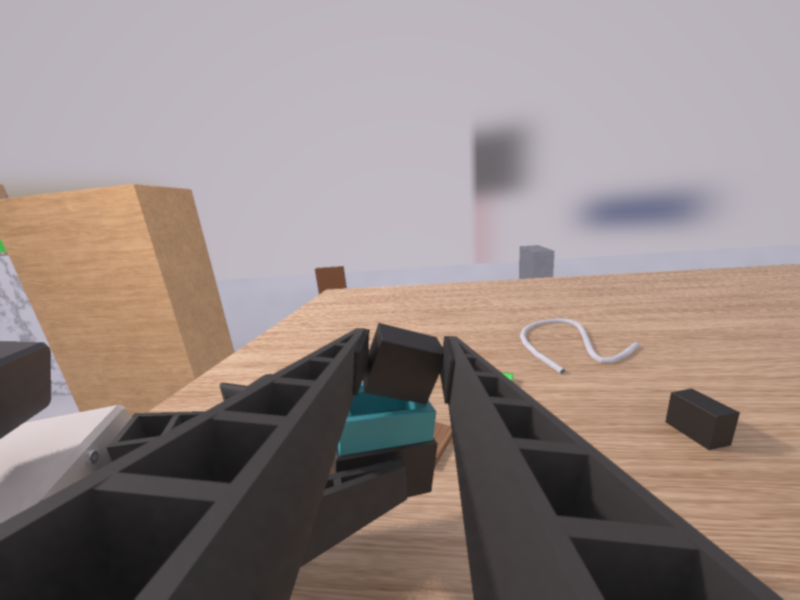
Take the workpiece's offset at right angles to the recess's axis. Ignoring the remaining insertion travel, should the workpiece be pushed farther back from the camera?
No.
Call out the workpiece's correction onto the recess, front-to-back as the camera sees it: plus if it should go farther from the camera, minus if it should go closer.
-1 mm
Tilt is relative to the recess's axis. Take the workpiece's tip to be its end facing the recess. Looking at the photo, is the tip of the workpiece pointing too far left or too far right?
It's pointing too far left.
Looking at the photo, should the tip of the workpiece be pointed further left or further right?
It should be pointed further right.
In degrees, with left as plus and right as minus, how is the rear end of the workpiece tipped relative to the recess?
-14.2°
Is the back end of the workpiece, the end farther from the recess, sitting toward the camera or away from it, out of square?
Toward the camera
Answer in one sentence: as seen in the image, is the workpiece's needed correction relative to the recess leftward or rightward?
Its needed correction is leftward.
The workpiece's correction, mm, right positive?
-4 mm
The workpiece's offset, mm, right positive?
4 mm
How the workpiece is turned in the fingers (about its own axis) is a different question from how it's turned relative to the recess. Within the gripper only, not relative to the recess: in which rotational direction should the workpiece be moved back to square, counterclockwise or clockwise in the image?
Clockwise
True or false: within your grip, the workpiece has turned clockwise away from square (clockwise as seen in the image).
False
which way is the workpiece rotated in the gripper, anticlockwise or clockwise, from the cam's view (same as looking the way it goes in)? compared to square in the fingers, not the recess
anticlockwise
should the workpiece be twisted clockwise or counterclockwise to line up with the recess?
counterclockwise
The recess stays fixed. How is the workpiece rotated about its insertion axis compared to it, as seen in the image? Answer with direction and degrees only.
clockwise 8.4 degrees
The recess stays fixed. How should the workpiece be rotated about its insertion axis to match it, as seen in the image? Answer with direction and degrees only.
counterclockwise 8.4 degrees
